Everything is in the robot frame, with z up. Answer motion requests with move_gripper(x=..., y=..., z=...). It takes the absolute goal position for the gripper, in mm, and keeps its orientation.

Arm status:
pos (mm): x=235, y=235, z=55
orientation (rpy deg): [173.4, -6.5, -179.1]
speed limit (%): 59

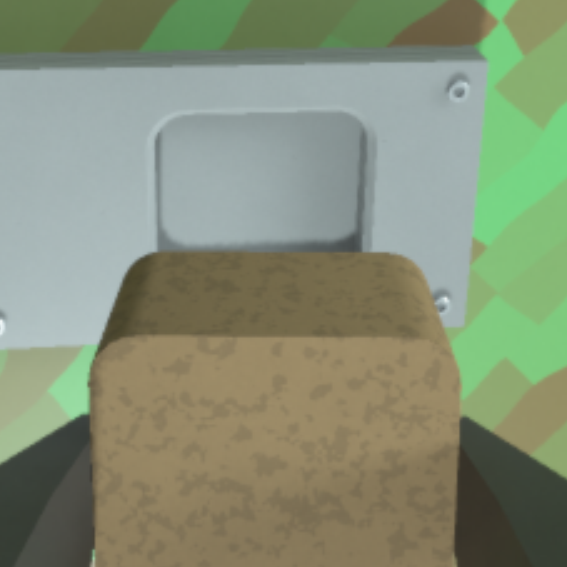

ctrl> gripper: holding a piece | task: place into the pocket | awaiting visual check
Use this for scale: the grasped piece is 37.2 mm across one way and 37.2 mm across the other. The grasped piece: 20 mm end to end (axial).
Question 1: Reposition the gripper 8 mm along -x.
move_gripper(x=227, y=235, z=55)

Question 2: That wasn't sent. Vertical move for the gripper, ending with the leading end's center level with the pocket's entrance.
move_gripper(x=235, y=235, z=-2)
